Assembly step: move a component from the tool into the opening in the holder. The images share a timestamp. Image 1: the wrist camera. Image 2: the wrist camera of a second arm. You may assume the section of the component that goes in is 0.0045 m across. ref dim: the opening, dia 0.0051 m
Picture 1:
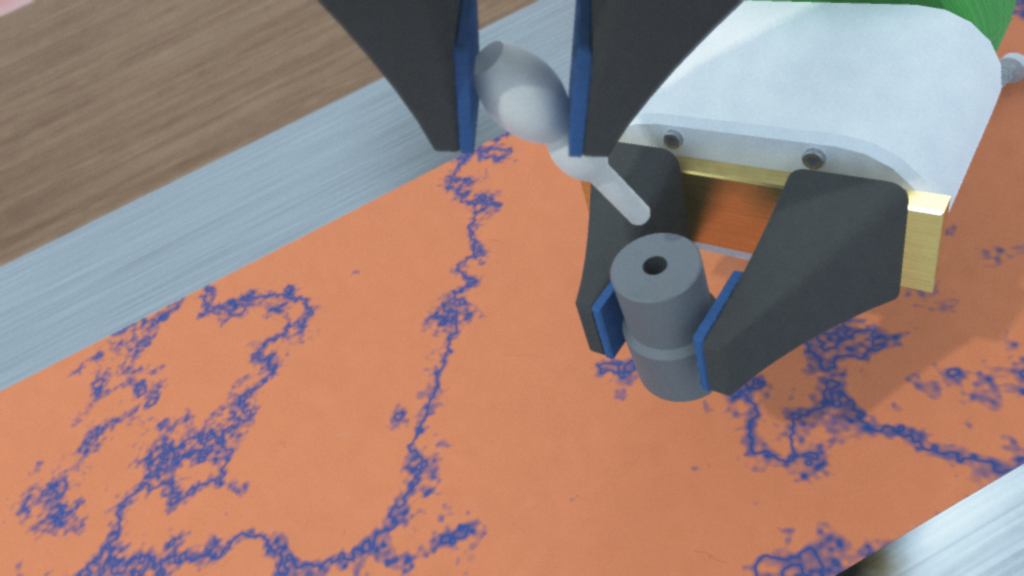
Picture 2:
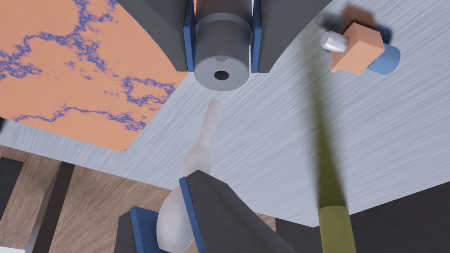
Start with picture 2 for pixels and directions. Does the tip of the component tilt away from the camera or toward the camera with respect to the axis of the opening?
toward
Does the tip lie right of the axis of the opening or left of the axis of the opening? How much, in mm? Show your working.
Tip at (216, 101), opening at (221, 75)
Gap along the axis ≈ 12.1 mm
Pushed straight in, it lands at (218, 71)
Its miss has a component of 3.6 px left
Scale that way ≈ 2.96 px/mm
Offset = 3.6 / 2.96 = 1.2 mm
Answer: 1.2 mm left
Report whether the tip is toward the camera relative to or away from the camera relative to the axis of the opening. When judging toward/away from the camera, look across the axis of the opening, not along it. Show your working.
Picture 2: tip at (216, 101), opening at (221, 75)
Picture 1: tip at (641, 217), opening at (654, 265)
Let g be the gap along the axis, d the offset away from picture 2's camera, and s the offset to the right in picture 2
s ≈ -1.2 mm
In picture 2 it looks 8.2 mm out along the axis: 0.78 g + 0.63 d = 8.2
In picture 1 it looks 9.8 mm out along the axis: 0.68 g - 0.56 d - 0.48 s = 9.8
Solving: g = 12.0 mm, d = -1.9 mm
Answer: toward
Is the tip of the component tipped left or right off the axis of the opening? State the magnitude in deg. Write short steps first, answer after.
Tip at (216, 101)
30 mm back along its center line: (188, 193)
If it were straight, that would be at (212, 191)
The difference has a component of 25.7 px left
At about 3.53 px/mm, that's 25.7 / 3.53 = 7.3 mm
Its tail end leans asin(7.3 / 30) = 14° that way, so its tip points right
Answer: 14° right
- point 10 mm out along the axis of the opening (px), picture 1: (645, 231)
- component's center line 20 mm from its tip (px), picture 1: (583, 157)
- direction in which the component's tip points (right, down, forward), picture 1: [0.62, 0.47, 0.63]
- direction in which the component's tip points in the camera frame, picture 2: [0.27, -0.92, 0.26]
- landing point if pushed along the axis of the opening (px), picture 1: (653, 257)
